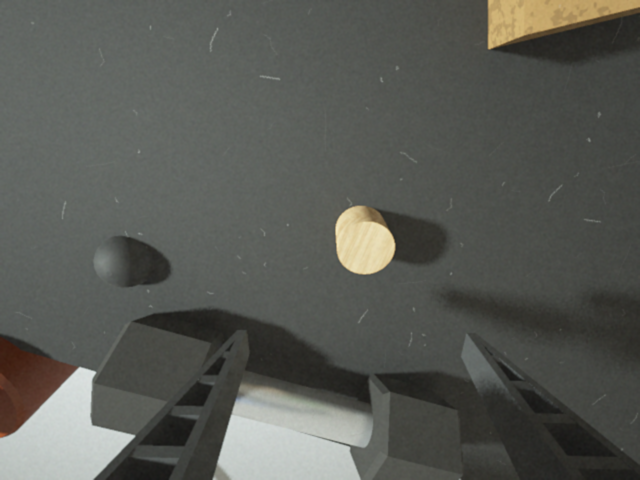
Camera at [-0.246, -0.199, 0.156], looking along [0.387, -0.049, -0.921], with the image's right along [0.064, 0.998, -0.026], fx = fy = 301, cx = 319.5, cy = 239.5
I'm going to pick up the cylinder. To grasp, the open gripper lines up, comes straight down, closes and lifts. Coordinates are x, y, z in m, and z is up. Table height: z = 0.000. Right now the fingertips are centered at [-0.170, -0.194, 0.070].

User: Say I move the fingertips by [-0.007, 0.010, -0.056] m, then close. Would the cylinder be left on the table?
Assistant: No

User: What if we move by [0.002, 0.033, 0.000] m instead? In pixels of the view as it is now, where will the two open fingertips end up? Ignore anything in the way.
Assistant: [340, 343] and [559, 347]

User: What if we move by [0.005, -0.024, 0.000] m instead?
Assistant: [185, 354] and [393, 357]

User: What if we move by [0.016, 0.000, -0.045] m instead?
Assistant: [274, 305] and [424, 307]

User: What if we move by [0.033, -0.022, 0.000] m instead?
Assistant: [208, 406] and [398, 410]

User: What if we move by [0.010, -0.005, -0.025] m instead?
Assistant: [254, 321] and [426, 323]

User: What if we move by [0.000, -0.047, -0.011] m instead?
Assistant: [138, 326] and [330, 329]

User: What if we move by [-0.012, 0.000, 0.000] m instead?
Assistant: [242, 313] and [468, 316]
